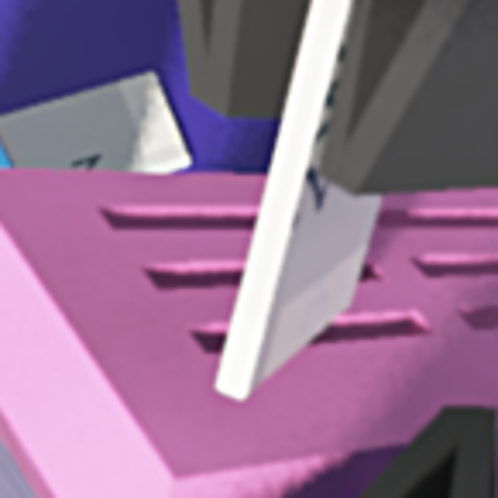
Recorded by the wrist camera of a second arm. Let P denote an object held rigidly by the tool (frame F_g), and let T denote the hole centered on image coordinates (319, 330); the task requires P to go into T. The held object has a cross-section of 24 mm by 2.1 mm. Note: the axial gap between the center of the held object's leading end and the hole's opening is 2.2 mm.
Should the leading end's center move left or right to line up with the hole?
right
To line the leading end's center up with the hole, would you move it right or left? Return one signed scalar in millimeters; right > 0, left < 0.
1.9
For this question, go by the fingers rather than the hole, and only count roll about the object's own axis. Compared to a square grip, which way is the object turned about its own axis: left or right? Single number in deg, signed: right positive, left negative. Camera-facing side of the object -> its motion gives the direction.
25
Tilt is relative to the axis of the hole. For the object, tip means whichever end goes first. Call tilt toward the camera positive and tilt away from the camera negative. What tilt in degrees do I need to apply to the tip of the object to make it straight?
-8°
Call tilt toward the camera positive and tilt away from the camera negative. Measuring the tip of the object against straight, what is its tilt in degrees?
+8°
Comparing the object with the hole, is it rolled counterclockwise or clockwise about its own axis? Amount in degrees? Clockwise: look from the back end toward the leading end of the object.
counterclockwise, 34 degrees
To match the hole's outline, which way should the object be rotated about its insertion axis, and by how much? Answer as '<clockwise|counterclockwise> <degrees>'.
clockwise 34
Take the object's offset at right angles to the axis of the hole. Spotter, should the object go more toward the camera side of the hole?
No
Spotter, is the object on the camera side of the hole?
Yes
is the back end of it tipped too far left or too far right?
left
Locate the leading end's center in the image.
(290, 344)
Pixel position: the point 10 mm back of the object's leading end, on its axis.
(319, 237)
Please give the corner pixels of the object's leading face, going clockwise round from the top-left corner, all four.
(217, 389), (328, 298), (349, 307), (243, 399)
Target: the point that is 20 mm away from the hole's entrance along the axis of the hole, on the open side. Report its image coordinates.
(398, 141)
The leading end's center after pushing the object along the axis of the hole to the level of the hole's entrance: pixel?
(282, 364)
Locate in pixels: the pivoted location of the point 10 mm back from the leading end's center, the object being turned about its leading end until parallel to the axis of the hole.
(329, 248)
